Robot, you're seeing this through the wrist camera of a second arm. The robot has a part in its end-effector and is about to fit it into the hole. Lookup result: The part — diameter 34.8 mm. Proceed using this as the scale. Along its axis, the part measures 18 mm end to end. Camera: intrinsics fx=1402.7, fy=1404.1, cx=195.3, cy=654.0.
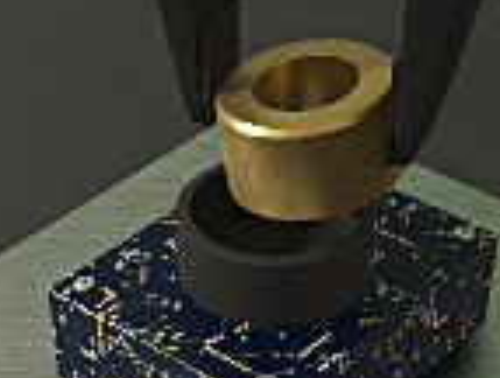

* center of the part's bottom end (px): (315, 169)
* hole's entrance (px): (275, 206)
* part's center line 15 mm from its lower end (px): (307, 97)
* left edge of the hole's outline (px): (188, 204)
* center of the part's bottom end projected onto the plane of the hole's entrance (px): (313, 215)
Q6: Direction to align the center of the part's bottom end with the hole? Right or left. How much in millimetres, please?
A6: left, 7.8 mm
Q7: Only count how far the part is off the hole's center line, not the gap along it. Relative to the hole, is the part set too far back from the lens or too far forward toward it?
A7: Too far forward toward the lens, 3.3 mm.
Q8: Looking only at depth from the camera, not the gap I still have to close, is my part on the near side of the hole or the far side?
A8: It's on the near side.
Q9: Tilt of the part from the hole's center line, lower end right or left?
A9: right
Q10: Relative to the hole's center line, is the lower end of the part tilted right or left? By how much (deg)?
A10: right, 8 degrees
